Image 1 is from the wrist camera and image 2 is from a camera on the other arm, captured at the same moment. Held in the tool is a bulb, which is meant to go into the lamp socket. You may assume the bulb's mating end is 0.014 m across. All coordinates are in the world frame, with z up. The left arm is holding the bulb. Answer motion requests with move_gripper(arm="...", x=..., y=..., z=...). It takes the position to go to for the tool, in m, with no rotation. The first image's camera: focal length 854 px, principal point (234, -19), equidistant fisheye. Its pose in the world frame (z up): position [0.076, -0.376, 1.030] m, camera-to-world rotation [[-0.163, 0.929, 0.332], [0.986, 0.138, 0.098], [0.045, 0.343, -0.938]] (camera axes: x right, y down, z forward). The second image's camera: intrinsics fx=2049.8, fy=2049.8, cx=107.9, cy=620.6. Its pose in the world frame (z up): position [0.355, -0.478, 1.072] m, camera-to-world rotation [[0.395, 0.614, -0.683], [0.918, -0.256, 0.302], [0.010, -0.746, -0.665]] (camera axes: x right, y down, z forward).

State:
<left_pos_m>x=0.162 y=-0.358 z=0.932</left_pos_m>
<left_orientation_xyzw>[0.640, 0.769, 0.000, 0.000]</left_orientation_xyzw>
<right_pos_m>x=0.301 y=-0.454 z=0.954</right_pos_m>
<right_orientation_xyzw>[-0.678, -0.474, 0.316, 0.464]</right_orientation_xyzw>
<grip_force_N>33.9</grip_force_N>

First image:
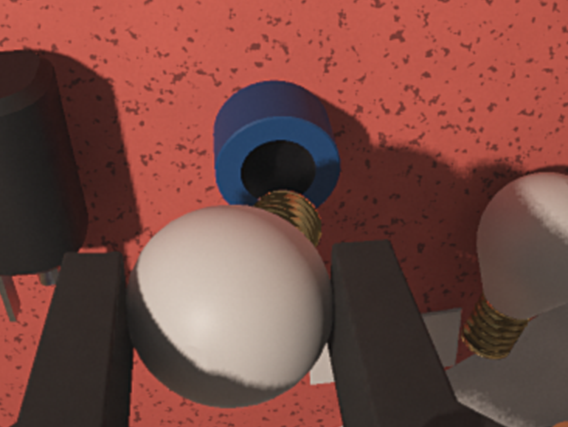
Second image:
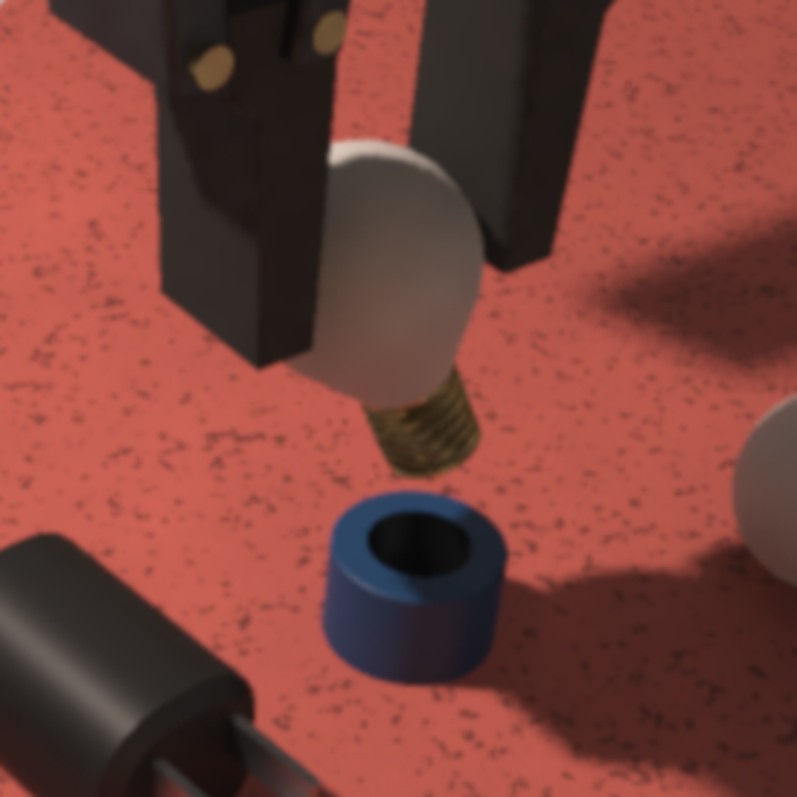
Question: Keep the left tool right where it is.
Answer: move_gripper(arm="left", x=0.162, y=-0.358, z=0.932)

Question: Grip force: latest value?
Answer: 33.9 N
